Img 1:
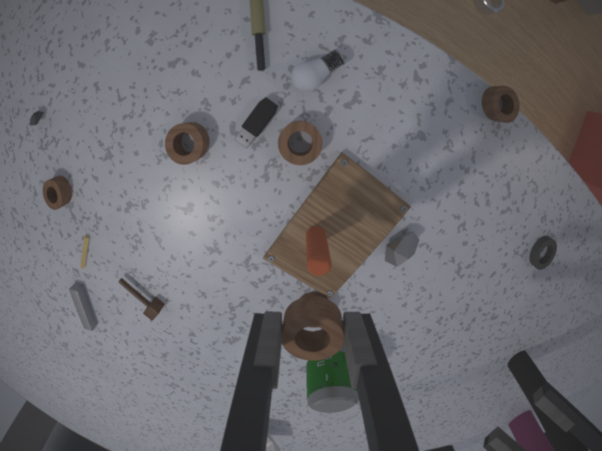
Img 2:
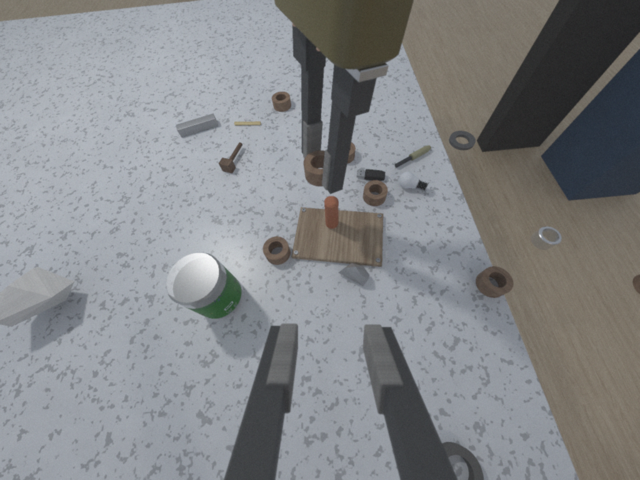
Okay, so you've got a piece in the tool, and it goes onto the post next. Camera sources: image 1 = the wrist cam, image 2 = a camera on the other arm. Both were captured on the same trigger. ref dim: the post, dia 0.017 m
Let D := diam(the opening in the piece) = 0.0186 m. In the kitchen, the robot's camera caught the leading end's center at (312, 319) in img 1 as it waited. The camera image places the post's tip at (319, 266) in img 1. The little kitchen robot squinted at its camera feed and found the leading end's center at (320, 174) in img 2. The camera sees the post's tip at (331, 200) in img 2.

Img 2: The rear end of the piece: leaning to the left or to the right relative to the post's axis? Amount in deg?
0°
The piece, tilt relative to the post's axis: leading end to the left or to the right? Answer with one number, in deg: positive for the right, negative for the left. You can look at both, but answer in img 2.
0
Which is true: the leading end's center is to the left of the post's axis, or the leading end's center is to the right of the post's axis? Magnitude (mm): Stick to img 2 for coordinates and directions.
Left, 10.1 mm
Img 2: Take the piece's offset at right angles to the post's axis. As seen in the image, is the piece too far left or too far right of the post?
Too far left
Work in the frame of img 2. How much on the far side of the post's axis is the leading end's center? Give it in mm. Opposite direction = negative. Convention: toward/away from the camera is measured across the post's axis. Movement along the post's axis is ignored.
1.7
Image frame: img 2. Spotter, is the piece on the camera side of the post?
No
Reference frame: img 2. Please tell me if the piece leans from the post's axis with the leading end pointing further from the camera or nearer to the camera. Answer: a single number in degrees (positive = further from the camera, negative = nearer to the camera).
-3
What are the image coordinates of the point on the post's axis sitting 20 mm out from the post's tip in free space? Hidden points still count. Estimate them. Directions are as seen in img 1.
(321, 283)
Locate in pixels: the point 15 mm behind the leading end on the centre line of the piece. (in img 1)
(312, 336)
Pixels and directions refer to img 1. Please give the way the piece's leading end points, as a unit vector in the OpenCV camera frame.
[0.04, -0.36, 0.93]
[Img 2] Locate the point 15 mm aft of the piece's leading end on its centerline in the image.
(320, 163)
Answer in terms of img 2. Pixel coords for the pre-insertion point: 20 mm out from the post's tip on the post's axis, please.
(331, 189)
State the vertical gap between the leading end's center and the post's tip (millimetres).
43.7 mm
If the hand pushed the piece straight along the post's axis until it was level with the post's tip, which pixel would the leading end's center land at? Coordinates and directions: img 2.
(322, 199)
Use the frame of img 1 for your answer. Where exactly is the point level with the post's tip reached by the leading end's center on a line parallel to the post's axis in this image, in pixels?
(310, 277)
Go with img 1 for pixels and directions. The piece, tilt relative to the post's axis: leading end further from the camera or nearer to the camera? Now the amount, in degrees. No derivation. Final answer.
Further, 2°
